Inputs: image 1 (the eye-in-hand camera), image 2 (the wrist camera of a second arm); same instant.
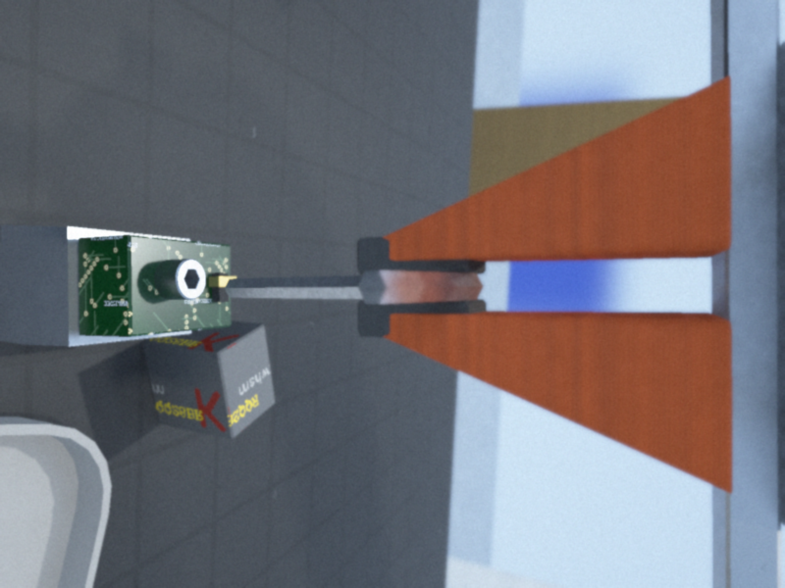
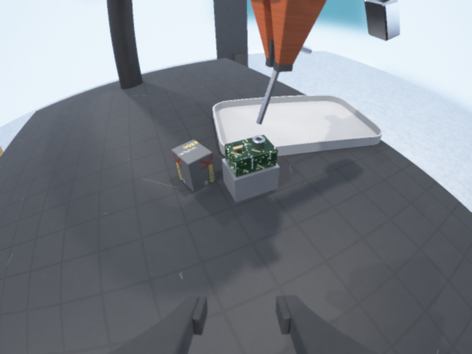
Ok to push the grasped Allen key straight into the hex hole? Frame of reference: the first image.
No. Swing the grasped Allen key's back end 17° away from the camera, pivoting on its leading end. Move the grasped Allen key 2 mm up in the image. Then push it straight in.
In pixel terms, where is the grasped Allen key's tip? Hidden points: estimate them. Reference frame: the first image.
(233, 288)
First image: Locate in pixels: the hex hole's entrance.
(192, 279)
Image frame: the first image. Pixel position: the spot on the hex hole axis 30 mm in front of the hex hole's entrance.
(299, 276)
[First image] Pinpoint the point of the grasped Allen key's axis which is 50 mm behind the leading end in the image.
(402, 287)
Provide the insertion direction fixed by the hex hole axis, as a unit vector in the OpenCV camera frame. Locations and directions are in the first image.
[-0.92, 0.01, 0.39]
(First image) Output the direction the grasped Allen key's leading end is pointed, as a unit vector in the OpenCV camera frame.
[-0.77, 0.00, 0.64]
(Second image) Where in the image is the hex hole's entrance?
(258, 138)
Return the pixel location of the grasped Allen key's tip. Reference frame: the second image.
(258, 123)
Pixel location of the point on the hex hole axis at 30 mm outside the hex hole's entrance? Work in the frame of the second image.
(260, 103)
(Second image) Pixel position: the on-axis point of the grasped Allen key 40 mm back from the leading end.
(275, 72)
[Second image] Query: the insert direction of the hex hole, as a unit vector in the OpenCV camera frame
[0.00, 0.71, 0.70]
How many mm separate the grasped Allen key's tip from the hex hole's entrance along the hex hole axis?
12 mm
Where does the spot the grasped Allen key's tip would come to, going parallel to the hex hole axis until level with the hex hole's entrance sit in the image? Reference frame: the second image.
(258, 136)
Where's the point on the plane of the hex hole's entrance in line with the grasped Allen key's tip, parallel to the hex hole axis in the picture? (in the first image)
(190, 288)
